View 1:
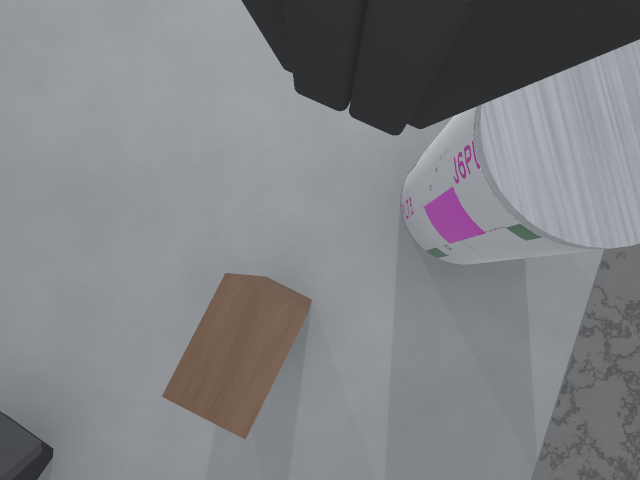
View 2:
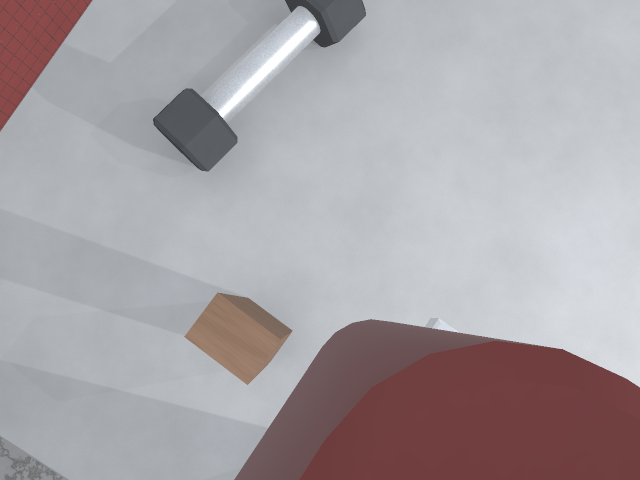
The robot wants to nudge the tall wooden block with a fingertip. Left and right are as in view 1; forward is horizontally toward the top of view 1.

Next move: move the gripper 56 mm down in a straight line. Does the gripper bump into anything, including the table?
No
